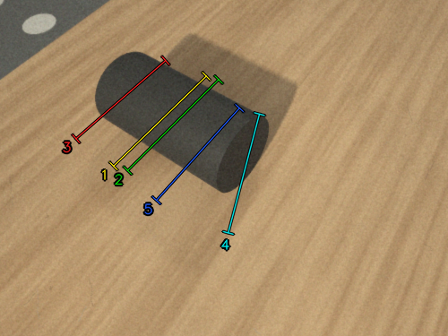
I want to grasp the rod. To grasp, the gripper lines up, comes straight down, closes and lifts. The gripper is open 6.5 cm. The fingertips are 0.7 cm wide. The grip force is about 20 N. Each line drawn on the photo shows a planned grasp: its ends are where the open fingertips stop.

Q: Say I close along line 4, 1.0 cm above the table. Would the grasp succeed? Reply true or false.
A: false
